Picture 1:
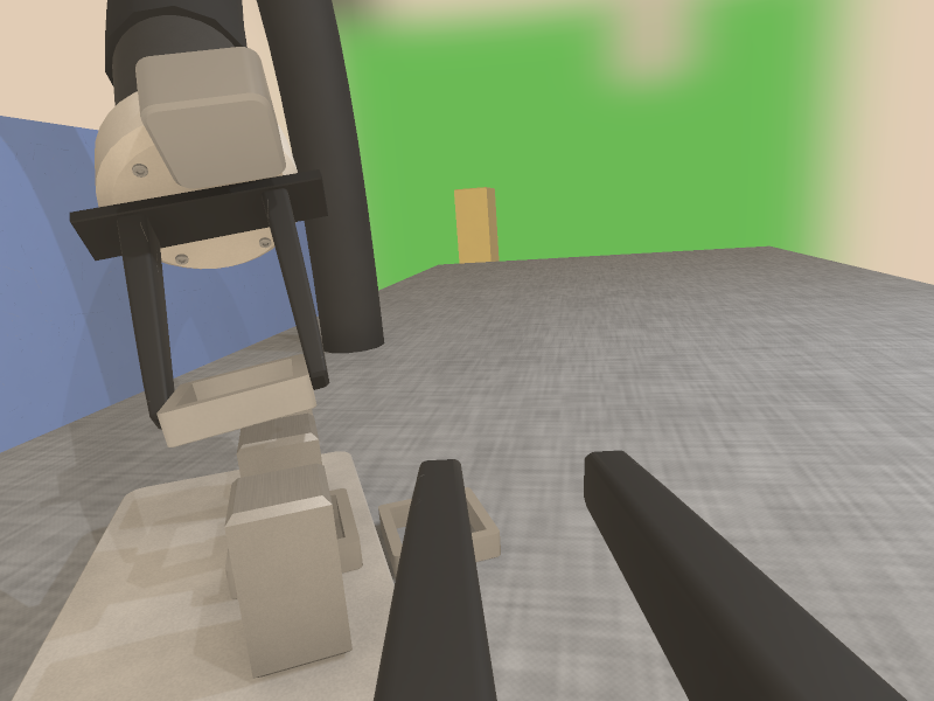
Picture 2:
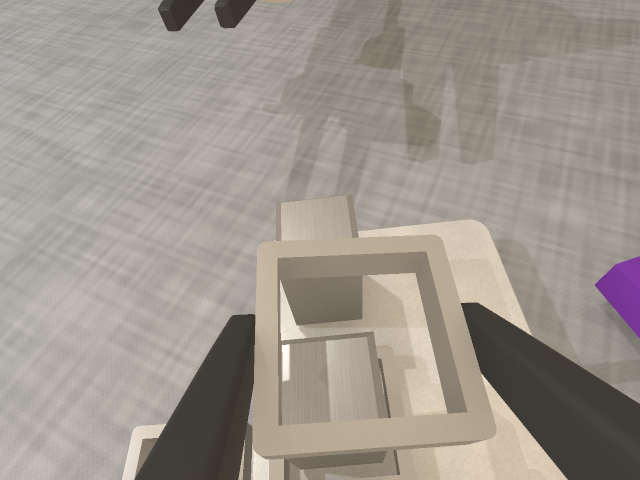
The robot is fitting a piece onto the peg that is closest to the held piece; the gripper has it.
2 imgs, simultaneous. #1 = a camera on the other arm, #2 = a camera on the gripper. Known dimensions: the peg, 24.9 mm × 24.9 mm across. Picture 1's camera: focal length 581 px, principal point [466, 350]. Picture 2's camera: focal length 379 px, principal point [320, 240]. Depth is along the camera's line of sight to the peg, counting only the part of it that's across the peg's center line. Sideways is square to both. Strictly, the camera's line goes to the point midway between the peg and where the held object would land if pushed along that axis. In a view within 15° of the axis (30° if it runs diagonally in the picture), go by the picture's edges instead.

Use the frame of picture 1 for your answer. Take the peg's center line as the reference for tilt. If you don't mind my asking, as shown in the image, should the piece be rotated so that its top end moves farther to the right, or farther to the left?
Its top end should move 7° farther to the right.
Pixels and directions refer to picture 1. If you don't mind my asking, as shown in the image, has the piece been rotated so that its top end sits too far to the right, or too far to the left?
Its top end sits 7° too far to the left.
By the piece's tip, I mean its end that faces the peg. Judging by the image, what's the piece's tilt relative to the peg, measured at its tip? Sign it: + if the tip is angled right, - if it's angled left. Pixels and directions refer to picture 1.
7°
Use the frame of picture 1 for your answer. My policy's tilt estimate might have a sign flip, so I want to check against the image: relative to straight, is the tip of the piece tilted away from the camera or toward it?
The tip is tilted toward the camera.
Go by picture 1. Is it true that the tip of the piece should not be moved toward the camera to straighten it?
Yes
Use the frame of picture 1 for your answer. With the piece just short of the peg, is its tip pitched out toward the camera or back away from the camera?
Out toward the camera
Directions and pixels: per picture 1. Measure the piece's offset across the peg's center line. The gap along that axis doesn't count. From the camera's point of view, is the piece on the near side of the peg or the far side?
The near side.
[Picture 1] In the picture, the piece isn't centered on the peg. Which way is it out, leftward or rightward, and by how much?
Leftward, 8 mm
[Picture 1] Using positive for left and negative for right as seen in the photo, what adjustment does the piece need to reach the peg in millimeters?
-8 mm
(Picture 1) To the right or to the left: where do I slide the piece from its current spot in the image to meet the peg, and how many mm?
To the right, 8 mm
